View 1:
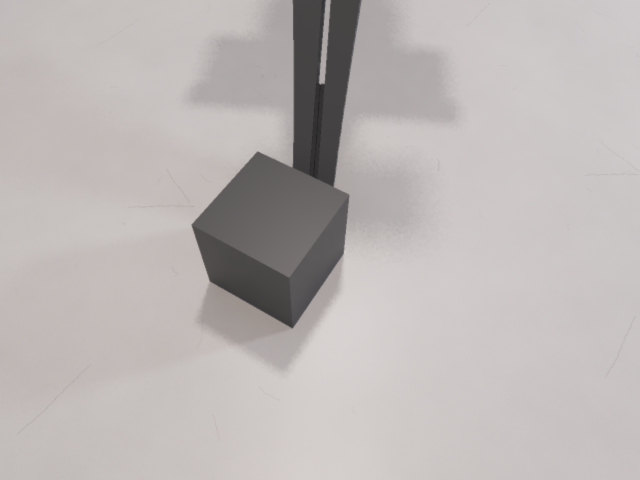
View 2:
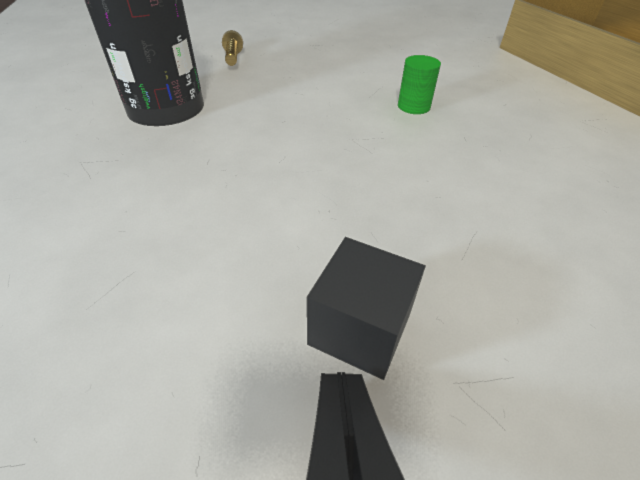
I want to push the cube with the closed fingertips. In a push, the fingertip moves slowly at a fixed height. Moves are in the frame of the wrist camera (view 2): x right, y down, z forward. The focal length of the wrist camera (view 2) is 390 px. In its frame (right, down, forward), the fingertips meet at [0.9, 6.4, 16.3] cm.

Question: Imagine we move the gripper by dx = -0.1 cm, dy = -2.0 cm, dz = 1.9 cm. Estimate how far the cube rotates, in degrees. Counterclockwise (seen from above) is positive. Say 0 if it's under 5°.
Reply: -11

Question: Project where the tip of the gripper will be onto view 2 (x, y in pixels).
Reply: [335, 333]

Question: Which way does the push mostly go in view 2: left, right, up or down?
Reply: up

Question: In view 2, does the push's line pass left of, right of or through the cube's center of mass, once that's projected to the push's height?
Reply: Left of it

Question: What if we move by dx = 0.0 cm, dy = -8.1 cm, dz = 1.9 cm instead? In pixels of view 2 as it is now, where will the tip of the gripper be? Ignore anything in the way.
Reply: [338, 203]

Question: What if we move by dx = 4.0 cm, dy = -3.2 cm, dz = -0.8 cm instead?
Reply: [442, 318]
